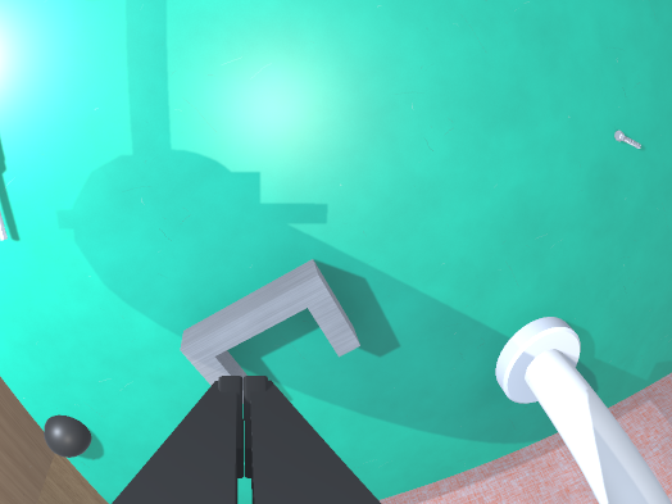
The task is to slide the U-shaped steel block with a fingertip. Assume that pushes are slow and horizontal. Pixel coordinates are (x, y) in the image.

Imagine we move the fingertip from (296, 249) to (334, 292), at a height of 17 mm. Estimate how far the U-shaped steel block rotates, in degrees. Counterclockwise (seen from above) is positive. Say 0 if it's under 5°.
-19
